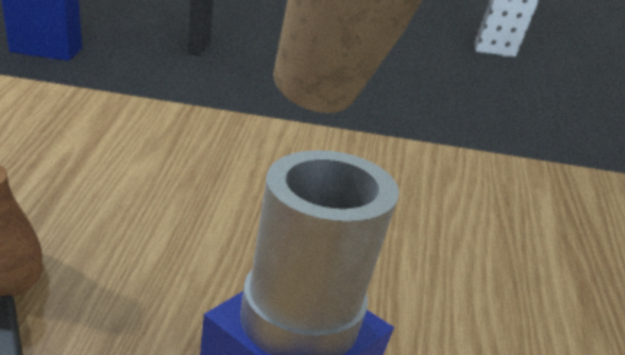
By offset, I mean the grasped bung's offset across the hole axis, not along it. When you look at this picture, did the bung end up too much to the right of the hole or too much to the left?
left
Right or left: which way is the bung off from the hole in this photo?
It's off to the left.
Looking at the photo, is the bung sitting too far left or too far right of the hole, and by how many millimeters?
Too far left, 11.2 mm
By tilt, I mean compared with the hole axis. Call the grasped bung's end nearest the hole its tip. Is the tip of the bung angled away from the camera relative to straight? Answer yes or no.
yes
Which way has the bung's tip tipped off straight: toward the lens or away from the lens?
Away from the lens, by 11°.
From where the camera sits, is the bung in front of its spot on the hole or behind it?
in front
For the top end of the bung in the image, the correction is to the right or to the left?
left
